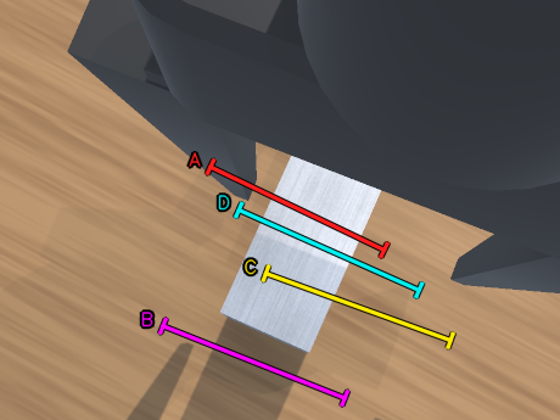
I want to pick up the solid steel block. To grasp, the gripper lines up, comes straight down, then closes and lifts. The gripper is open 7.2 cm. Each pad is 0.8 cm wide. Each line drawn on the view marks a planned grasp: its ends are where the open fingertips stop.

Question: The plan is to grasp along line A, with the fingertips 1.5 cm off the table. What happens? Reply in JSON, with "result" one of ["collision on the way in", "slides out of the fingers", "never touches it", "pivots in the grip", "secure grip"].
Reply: {"result": "secure grip"}
